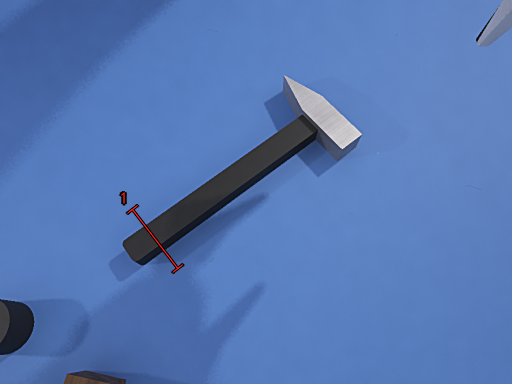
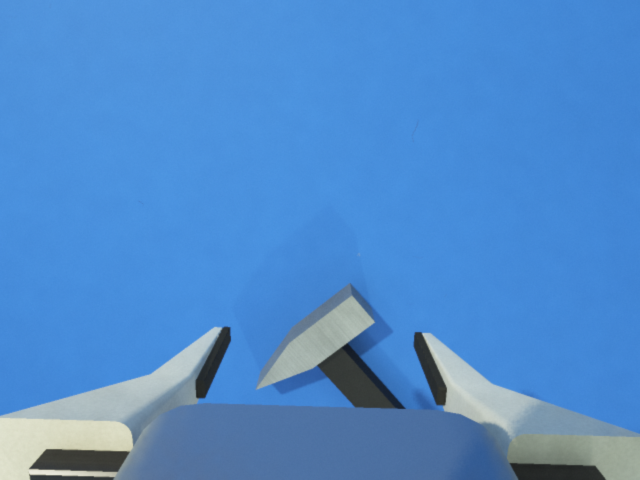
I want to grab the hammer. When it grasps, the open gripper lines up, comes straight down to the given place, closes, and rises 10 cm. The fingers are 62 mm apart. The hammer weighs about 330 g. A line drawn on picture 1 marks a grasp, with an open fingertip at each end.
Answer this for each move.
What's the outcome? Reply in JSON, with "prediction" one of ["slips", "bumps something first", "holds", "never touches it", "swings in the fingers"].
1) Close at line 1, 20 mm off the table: {"prediction": "never touches it"}
